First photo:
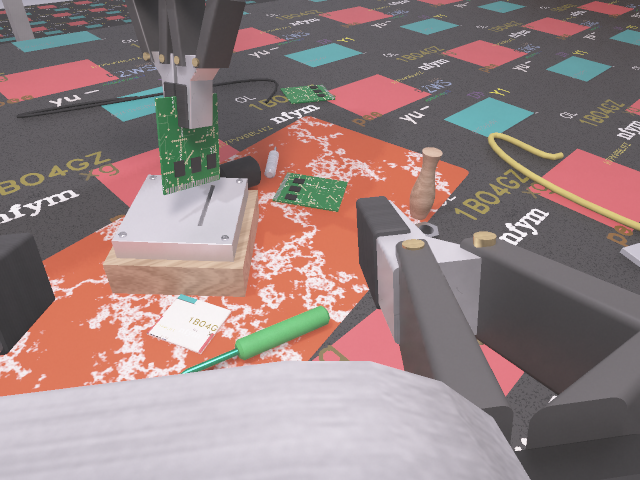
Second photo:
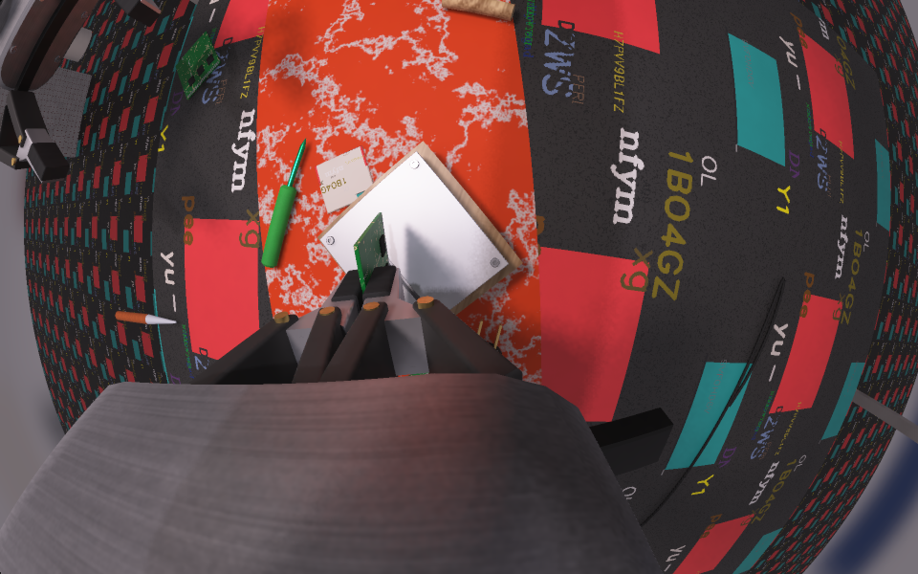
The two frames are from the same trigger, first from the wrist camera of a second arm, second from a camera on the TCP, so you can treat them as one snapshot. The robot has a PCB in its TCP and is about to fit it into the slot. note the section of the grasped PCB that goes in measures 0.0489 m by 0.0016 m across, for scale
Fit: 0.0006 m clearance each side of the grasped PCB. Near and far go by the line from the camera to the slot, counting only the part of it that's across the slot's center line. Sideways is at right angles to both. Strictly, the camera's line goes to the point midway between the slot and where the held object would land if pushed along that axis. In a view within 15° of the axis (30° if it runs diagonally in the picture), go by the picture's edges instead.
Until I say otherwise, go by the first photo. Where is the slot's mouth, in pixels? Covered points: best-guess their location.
(206, 204)
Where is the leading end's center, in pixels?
(193, 186)
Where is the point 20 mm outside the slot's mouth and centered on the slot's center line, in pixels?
(203, 180)
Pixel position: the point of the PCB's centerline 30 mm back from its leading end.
(190, 142)
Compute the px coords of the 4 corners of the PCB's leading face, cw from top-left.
(163, 194), (218, 179), (219, 179), (165, 195)
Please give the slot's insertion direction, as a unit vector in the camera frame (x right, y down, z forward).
[-0.05, 0.77, 0.64]
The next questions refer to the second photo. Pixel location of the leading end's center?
(387, 259)
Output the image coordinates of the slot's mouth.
(394, 270)
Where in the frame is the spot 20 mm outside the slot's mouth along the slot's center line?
(384, 275)
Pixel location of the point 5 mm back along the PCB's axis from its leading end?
(386, 262)
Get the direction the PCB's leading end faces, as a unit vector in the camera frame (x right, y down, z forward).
[-0.10, -0.39, 0.92]
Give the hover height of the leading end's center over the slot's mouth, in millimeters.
18.1 mm
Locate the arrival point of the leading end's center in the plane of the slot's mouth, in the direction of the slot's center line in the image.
(396, 256)
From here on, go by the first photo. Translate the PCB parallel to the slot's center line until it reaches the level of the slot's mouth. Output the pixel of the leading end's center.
(196, 208)
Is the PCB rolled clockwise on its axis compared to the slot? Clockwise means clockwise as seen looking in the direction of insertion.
Yes
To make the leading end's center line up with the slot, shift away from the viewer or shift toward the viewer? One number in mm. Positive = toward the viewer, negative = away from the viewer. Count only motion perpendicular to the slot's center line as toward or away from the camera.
-3.5
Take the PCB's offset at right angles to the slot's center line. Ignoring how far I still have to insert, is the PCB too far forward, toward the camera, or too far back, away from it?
It's too far forward.
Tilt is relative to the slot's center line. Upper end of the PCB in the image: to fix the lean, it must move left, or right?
left
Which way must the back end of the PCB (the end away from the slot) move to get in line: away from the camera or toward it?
Toward it
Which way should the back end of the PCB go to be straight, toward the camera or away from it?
Toward the camera, by 15°.
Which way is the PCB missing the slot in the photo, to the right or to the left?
It's missing it to the left.
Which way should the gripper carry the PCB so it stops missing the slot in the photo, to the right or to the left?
It should carry it to the right.
